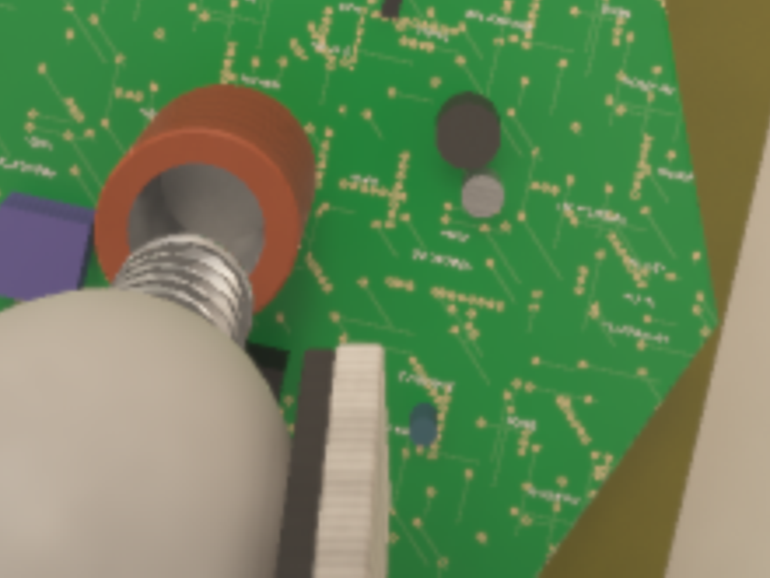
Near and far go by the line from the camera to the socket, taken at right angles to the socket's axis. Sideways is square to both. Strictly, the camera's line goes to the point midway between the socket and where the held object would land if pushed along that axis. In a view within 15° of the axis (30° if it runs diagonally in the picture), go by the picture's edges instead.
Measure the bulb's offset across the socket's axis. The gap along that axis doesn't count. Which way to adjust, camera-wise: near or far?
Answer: Near.
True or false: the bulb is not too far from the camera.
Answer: False
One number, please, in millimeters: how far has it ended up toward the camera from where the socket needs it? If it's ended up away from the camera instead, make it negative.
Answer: -0.7 mm
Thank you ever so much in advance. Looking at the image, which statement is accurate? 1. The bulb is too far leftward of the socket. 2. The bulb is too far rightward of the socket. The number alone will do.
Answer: 2
